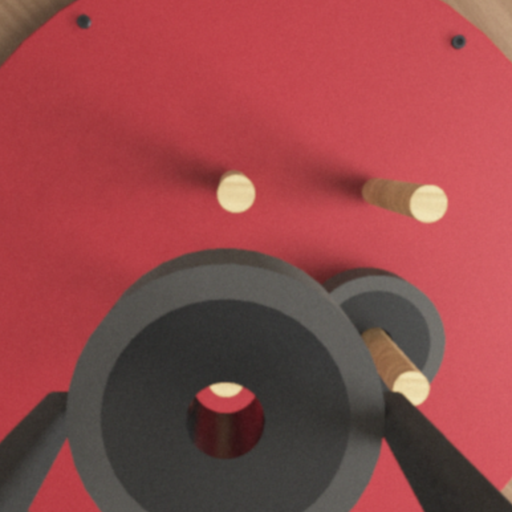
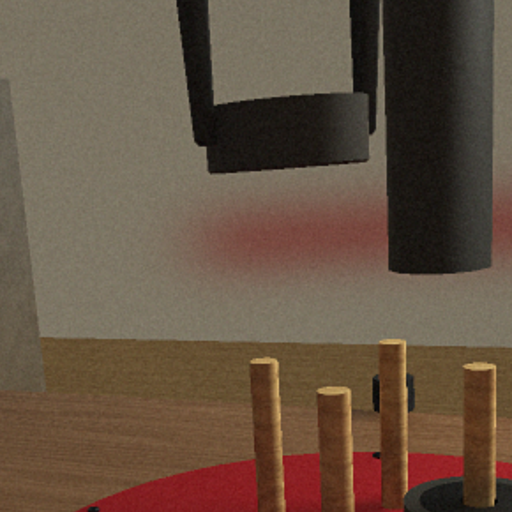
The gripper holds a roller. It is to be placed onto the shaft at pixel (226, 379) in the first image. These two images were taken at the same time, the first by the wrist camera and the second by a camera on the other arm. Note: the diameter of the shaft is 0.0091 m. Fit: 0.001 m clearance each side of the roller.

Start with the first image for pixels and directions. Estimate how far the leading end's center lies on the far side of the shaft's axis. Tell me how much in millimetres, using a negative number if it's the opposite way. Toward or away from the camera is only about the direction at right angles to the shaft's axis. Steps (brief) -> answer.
The first image: leading end at [225, 380], shaft at [226, 379]
The second image: leading end at [287, 168], shaft at [333, 390]
Let g be the gap along the axis, d the offset away from the first image's camera, and s the offset to the right in the first image
s ≈ -0.1 mm
In the first image it looks 0.1 mm out along the axis: 0.32 g + 0.95 d = 0.1
In the second image it looks 61.8 mm out along the axis: 0.97 g - 0.21 d + 0.13 s = 61.8
Solving: g = 59.4 mm, d = -19.9 mm
Final answer: -19.9
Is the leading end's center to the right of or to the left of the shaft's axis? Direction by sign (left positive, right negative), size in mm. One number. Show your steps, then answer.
Leading end at [225, 380], shaft at [226, 379]
Gap along the axis ≈ 59.4 mm
Pushed straight on, it lands at [225, 303]
Its miss has a component of 0.4 px left
Scale that way ≈ 3.95 px/mm
Offset = 0.4 / 3.95 = 0.1 mm
Final answer: 0.1
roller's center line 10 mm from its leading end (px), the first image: [225, 402]
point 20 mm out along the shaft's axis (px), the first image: [226, 408]
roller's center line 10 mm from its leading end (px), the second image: [286, 130]
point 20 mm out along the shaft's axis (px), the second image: [330, 317]
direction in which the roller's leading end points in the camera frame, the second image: [0.08, 0.96, 0.25]
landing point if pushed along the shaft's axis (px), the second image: [297, 377]
